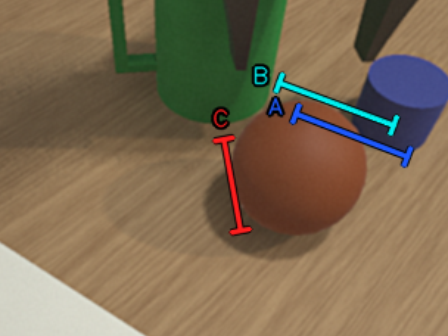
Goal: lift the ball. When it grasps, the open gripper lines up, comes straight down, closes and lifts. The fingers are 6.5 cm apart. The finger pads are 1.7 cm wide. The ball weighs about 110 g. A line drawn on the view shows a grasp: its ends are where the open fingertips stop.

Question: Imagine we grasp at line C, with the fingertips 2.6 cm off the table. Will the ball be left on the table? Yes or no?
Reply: Yes
